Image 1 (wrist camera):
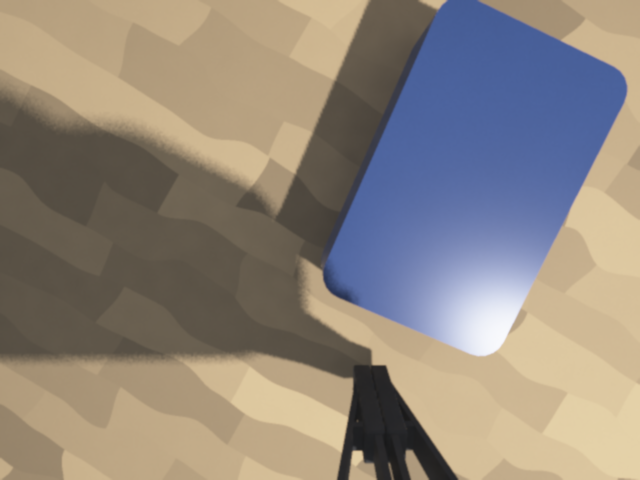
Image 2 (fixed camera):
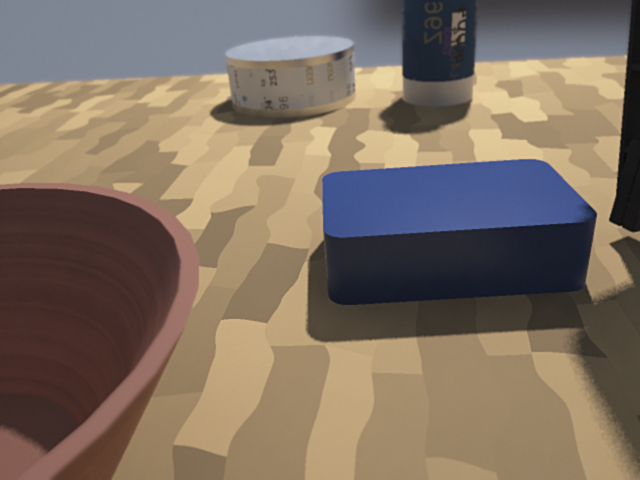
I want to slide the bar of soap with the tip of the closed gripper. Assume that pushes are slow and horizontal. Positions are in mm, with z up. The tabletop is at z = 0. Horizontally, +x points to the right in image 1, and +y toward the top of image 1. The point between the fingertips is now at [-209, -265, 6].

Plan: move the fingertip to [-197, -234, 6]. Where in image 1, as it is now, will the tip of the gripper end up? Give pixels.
[408, 281]

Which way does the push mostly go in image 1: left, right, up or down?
up

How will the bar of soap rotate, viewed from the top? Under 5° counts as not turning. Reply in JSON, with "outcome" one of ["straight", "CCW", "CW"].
{"outcome": "straight"}
